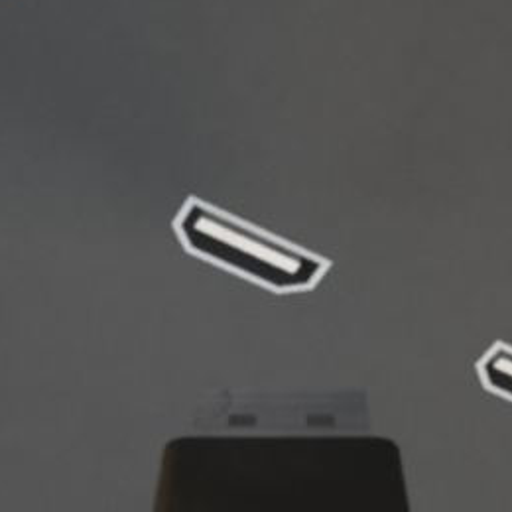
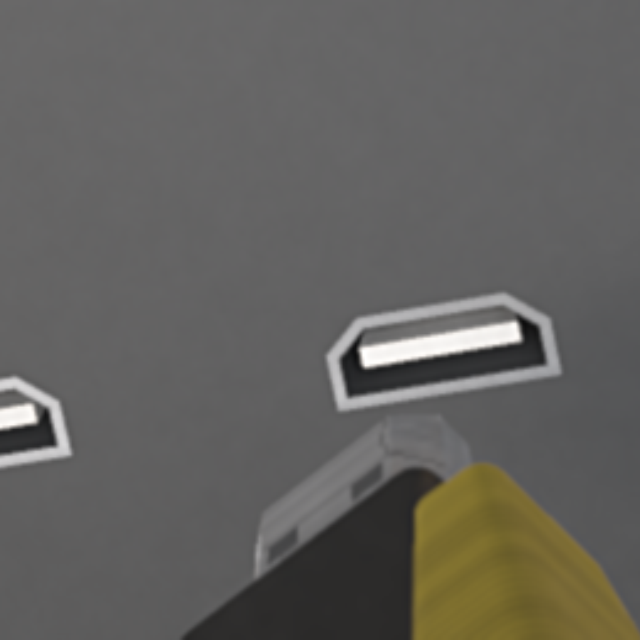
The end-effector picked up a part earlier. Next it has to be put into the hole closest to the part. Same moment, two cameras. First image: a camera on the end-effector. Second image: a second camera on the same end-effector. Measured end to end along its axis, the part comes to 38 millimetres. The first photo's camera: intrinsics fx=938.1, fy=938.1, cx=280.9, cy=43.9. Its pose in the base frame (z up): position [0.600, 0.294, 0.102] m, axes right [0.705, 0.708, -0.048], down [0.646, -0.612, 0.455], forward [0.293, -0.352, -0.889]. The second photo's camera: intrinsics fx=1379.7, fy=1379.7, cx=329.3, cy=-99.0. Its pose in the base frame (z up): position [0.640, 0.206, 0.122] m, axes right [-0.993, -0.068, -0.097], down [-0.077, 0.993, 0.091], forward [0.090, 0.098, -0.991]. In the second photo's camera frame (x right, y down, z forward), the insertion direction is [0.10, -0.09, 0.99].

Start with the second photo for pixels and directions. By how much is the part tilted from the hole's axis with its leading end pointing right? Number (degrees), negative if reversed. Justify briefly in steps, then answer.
Leading end at (351, 486)
10 mm back along its center line: (353, 620)
If it were straight, that would be at (334, 588)
The difference has a component of 22.2 px right
At about 19.8 px/mm, that's 22.2 / 19.8 = 1.1 mm
Its tail end leans asin(1.1 / 10) = 6° that way, so its leading end points left
Final answer: -6
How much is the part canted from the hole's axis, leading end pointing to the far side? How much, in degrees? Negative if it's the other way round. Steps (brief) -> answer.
If it were straight, the part would be seen about 29° from end-on
It's seen about 39° from end-on
Its tail end leans 39 - 29 = 10° to the far side, so its leading end points to the near side
Final answer: -10
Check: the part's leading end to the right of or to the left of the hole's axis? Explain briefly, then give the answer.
Leading end at (351, 486), hole at (439, 349)
Gap along the axis ≈ 17.4 mm
Pushed straight in, it lands at (371, 359)
Its miss has a component of 66.9 px left
Scale that way ≈ 14.34 px/mm
Offset = 66.9 / 14.34 = 4.7 mm
Final answer: left
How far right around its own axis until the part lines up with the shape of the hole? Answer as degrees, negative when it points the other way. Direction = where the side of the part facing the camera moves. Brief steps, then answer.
Across its leading end, its midline runs from (262, 554) to (442, 416)
Matched to the hole, that would run from (233, 509) to (470, 463)
So it's rolled about 29° left
Final answer: +29
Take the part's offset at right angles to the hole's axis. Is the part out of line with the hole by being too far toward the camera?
No
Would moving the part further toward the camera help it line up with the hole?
Yes
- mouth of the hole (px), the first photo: (247, 250)
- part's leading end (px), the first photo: (281, 410)
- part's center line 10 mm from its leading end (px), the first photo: (281, 497)
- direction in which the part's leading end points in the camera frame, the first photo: [0.00, -0.27, 0.96]
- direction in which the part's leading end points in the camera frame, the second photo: [0.00, -0.27, 0.96]
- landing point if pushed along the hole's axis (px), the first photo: (289, 271)
